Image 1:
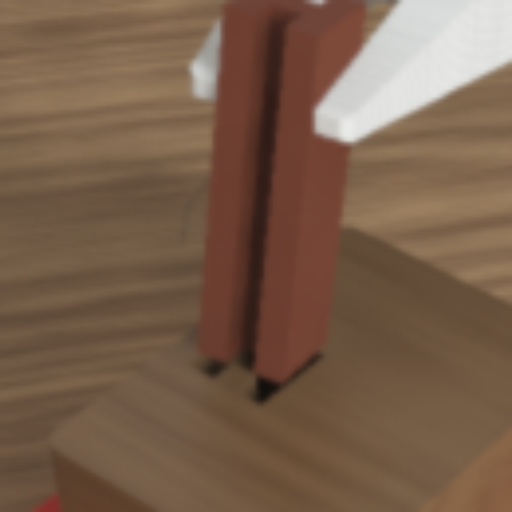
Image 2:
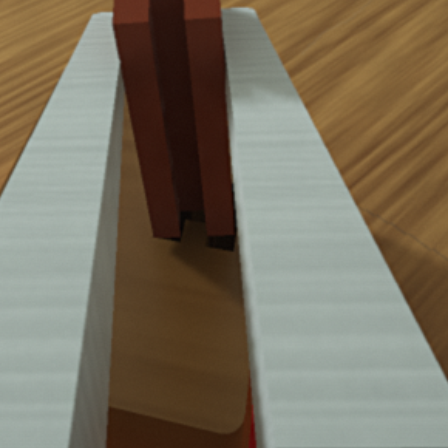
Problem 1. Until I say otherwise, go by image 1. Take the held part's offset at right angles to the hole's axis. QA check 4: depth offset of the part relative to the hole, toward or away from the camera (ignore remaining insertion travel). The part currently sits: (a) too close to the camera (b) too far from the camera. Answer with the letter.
a

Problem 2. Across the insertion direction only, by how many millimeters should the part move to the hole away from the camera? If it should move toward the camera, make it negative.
+1 mm

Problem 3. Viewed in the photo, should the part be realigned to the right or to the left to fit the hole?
Left

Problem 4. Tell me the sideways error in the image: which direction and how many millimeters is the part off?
Right, 1 mm

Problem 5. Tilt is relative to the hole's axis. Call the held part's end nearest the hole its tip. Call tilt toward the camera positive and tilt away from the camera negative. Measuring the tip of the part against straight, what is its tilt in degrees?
+7°

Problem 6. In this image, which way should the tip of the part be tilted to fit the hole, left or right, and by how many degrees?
Right, 7 degrees

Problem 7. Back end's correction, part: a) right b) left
b

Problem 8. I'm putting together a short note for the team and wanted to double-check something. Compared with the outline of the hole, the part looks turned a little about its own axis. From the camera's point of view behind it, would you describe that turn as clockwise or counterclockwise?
Counterclockwise

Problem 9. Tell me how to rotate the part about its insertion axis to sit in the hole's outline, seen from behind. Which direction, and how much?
Clockwise, 12 degrees

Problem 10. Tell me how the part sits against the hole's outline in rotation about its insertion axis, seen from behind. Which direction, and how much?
Counterclockwise, 12 degrees
